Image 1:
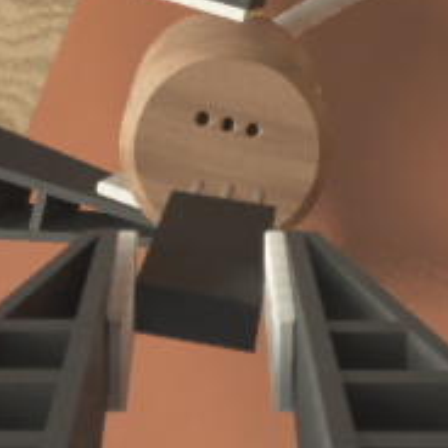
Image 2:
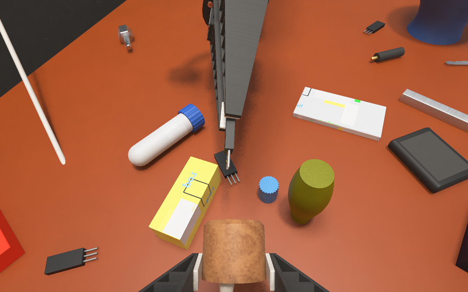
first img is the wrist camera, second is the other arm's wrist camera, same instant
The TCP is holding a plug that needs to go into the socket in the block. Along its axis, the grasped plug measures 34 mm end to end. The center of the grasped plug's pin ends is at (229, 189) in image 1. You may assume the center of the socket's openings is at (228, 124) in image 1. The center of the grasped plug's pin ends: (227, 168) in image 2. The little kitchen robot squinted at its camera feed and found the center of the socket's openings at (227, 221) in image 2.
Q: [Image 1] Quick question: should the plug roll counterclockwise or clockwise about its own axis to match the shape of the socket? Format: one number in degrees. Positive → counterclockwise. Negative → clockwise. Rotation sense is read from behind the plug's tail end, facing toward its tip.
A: -5.6

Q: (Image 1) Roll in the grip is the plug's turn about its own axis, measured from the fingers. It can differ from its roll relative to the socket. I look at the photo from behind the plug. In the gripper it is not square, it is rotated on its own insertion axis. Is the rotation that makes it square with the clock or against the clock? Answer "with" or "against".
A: against

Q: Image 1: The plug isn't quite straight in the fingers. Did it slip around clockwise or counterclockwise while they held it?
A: It slipped around clockwise, 6.8 degrees.

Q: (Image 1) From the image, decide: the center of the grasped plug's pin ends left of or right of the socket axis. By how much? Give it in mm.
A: 0 mm

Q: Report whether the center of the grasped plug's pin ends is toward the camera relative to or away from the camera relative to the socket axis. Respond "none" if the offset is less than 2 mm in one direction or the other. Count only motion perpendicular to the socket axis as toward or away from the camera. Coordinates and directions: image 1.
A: none

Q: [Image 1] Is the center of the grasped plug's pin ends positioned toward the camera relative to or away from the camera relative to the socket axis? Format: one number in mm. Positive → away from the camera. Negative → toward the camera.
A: 0

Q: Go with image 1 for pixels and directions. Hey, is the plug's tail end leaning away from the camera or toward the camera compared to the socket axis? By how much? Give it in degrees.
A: Away, 1.1°

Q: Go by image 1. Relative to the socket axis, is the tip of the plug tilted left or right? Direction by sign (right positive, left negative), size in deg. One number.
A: 5.7

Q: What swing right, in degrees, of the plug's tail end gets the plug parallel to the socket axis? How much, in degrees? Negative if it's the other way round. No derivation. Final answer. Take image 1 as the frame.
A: 5.7
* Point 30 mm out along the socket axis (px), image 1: (229, 196)
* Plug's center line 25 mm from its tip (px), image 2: (230, 124)
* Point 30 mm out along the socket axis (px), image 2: (227, 163)
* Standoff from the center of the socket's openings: 27 mm
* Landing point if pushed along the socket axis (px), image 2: (227, 221)
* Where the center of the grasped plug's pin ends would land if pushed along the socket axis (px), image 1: (228, 125)

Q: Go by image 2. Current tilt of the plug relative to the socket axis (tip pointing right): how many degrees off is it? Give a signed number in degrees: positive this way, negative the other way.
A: -2.3

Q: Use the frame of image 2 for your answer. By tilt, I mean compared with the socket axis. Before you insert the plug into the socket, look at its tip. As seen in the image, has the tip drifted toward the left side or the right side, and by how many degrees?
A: The left side, 2.3 degrees
